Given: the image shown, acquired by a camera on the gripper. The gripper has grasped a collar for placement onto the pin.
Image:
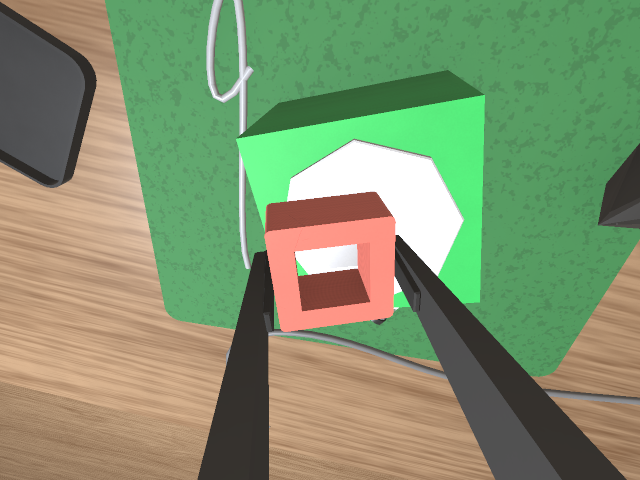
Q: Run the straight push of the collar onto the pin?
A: No. Swing the collar's back end 14 deg to the left and 4 deg away from the viewer, pivoting on its leading end. Twist it 7 deg anticlockwise, as seen from its back end. Move the collar 9.3 mm to the right and 16.9 mm away from the viewer. Then push it straight on.

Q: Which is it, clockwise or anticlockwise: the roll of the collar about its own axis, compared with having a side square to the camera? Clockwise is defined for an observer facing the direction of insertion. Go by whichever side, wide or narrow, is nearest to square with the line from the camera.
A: Clockwise

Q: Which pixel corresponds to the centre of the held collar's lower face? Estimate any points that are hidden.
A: (326, 246)

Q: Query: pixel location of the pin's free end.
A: (348, 246)

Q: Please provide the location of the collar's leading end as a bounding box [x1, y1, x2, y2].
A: [265, 190, 378, 295]

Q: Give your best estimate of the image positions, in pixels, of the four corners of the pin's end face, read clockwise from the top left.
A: (320, 228), (369, 223), (375, 264), (329, 268)

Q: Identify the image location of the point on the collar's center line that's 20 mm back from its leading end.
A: (333, 276)

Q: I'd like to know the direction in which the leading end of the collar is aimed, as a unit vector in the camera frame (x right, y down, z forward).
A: [-0.11, -0.48, 0.87]

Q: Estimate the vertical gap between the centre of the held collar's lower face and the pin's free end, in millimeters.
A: 29.0 mm

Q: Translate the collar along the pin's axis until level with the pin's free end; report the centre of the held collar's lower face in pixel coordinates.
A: (333, 211)

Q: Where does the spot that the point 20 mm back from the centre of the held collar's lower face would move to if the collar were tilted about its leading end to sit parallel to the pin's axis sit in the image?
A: (318, 278)
